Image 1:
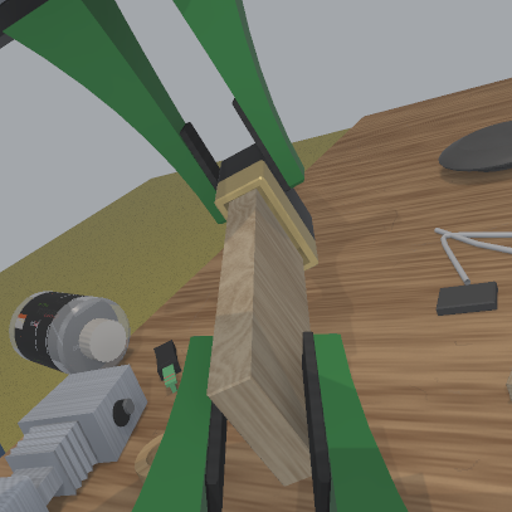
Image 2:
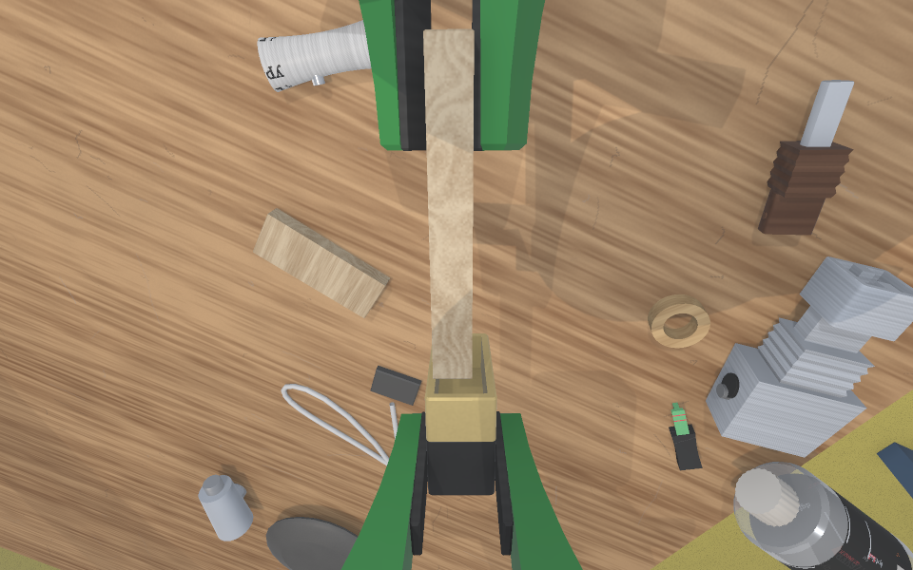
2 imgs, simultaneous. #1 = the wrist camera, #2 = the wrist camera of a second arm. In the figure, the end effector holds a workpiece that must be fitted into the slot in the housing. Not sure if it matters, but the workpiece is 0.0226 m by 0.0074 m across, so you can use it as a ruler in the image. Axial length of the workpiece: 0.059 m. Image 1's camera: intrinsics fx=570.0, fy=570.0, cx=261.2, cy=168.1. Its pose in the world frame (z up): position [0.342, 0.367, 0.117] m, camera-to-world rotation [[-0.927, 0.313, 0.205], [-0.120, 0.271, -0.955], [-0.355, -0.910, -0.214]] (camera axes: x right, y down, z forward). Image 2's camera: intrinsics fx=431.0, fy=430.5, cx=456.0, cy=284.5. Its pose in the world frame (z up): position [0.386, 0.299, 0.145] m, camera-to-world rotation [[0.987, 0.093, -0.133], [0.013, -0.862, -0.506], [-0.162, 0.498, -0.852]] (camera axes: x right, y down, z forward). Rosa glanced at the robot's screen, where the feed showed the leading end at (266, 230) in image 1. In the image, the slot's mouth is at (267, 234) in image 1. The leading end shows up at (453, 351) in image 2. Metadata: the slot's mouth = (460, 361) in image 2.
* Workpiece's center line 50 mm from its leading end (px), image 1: (268, 390)
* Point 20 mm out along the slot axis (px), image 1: (268, 282)
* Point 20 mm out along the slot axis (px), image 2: (460, 276)
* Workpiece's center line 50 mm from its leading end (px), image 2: (450, 98)
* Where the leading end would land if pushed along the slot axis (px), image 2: (453, 368)
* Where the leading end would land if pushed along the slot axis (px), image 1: (266, 221)
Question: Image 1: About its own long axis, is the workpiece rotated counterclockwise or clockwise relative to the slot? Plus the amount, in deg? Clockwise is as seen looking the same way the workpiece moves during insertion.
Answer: 0°
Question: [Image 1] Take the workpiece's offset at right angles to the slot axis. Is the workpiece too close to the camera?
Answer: Yes.
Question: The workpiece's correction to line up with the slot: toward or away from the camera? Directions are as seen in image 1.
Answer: Away
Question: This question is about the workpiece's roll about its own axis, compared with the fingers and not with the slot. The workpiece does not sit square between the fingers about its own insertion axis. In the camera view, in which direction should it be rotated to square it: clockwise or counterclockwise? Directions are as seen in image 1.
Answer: Clockwise
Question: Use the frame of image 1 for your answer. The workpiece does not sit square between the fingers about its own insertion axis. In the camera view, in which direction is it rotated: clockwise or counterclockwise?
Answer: Counterclockwise
